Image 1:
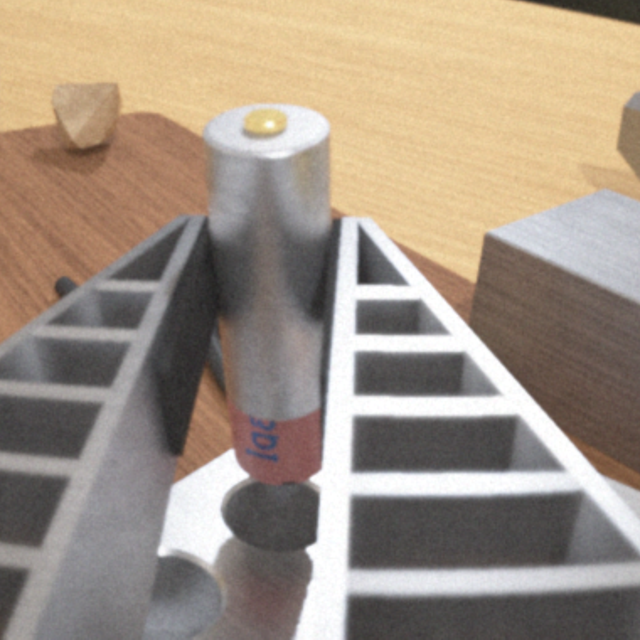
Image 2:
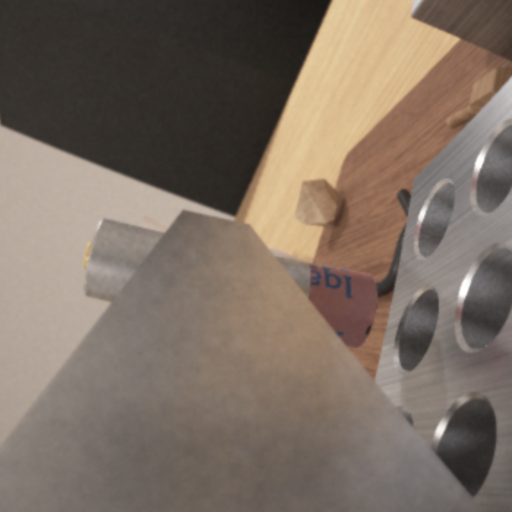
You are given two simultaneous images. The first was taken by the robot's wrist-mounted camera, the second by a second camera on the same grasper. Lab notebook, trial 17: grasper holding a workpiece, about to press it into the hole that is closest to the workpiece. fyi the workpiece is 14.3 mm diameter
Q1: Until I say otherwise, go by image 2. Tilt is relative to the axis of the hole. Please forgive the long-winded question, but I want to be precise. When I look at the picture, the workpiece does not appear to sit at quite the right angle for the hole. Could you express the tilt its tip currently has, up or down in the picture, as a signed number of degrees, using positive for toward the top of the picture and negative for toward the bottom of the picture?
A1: +8°
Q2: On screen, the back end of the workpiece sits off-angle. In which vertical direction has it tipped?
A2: Down
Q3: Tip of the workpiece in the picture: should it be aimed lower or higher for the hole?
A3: lower
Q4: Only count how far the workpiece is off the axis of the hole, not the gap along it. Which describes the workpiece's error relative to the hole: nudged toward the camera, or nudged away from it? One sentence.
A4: It's nudged away from the camera.
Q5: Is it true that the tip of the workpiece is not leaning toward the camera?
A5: Yes
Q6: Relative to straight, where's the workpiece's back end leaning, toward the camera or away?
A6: It's leaning toward the camera.
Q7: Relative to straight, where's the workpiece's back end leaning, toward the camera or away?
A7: It's leaning toward the camera.
